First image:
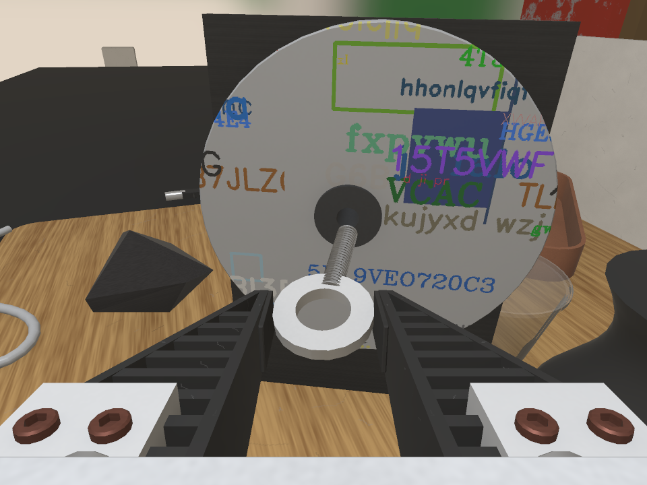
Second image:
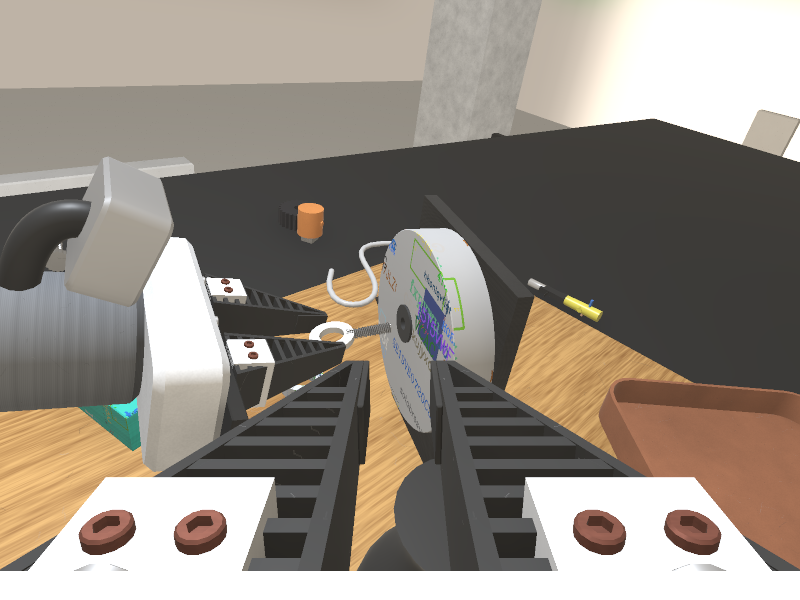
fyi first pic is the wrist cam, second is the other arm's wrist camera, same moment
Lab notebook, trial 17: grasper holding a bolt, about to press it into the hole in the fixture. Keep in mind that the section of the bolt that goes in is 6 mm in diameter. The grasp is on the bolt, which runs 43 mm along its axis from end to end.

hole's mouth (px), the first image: [347, 218]
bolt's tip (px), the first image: [347, 232]
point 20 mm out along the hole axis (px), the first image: [342, 251]
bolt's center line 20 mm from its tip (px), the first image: [333, 280]
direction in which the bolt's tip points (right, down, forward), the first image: [0.22, -0.62, 0.75]
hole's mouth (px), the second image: [402, 323]
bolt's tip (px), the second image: [390, 327]
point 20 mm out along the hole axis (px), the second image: [366, 326]
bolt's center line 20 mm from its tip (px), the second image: [353, 333]
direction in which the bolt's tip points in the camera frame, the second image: [0.98, -0.16, 0.15]
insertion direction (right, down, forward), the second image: [0.94, -0.07, 0.34]
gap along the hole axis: 7.0 mm
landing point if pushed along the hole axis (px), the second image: [402, 326]
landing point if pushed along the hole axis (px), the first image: [349, 222]
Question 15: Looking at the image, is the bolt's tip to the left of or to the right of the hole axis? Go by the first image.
right
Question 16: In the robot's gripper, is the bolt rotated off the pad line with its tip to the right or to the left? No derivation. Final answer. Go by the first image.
right
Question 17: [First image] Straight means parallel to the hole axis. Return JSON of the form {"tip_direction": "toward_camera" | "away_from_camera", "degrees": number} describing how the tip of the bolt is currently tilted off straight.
{"tip_direction": "toward_camera", "degrees": 11.2}
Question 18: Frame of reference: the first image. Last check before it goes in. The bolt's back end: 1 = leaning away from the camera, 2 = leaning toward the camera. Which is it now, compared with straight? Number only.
1
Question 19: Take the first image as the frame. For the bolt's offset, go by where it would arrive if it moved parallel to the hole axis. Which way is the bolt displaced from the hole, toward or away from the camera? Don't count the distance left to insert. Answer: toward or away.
away
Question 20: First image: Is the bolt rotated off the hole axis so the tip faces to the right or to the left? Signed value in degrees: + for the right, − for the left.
5.4
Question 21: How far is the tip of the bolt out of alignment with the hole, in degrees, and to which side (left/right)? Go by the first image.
5.4 degrees, right
